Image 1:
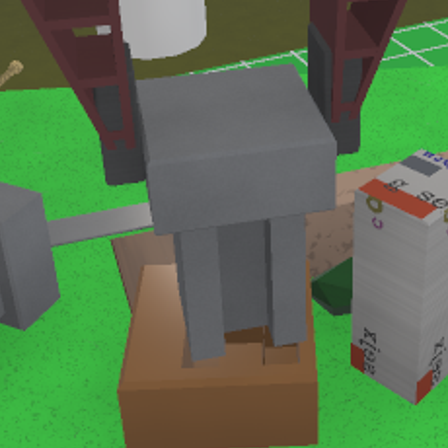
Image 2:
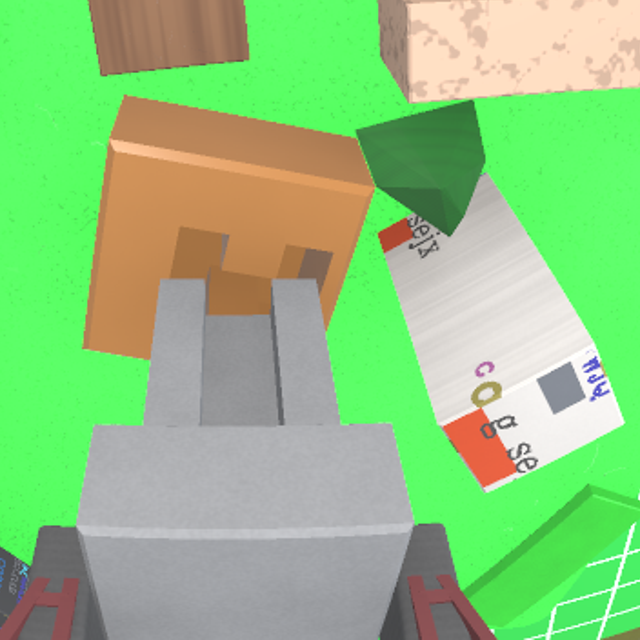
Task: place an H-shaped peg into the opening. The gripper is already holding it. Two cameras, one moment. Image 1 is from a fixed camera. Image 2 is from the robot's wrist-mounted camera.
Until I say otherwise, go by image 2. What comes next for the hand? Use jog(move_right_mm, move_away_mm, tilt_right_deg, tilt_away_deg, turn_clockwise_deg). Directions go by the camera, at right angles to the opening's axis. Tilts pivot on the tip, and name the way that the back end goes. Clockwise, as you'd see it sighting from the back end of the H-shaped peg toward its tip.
jog(1.1, -4.2, 0, 0, 11)
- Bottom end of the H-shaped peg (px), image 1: [239, 313]
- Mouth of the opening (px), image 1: [241, 325]
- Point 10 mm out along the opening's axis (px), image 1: [240, 301]
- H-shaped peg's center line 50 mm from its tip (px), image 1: [231, 173]
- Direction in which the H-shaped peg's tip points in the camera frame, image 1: [-0.01, 0.87, 0.49]
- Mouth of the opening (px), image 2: [241, 302]
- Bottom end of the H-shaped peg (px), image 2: [237, 340]
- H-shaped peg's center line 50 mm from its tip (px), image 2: [241, 517]
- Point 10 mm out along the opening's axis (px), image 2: [242, 329]
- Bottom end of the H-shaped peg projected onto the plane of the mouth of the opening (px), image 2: [237, 316]
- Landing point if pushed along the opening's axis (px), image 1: [241, 335]
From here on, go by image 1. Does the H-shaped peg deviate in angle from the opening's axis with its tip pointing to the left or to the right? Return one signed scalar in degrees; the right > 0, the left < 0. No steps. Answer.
0
